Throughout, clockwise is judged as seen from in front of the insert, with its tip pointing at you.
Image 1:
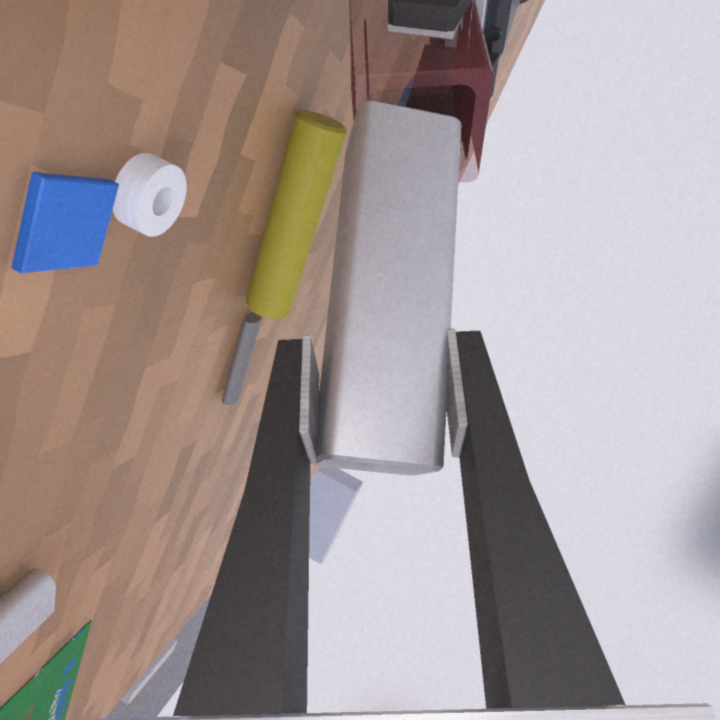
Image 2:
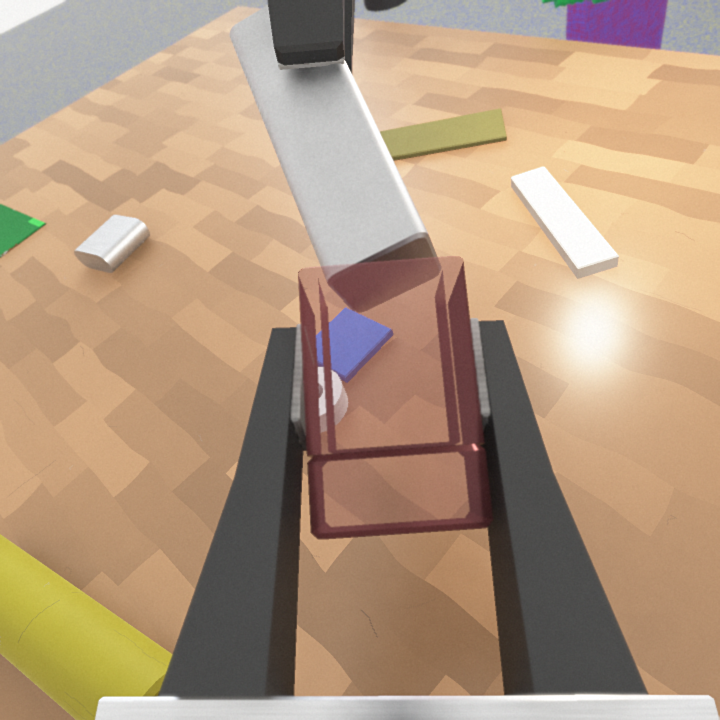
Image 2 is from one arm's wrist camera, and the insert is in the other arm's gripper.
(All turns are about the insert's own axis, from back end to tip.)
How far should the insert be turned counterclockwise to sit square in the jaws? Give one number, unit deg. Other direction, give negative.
-13
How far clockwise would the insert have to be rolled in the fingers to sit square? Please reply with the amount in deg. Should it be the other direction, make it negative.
+13
